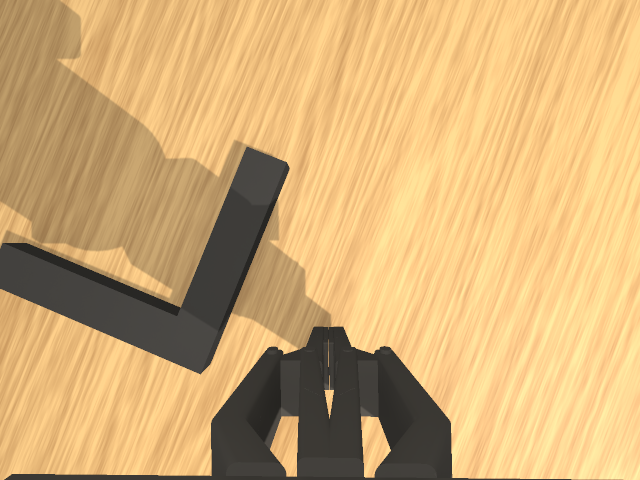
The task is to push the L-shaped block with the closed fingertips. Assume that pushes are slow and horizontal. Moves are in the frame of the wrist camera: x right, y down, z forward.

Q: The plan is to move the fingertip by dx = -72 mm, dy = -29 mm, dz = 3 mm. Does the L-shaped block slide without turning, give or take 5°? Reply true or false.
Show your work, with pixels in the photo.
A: The push goes from (328, 346) to (200, 292).
In the photo, it goes mostly left.
The center of mass is at (163, 276).
The push's line passes through the center of mass.
Pushing left, through the center of mass, slides it with almost no turn.
Answer: true
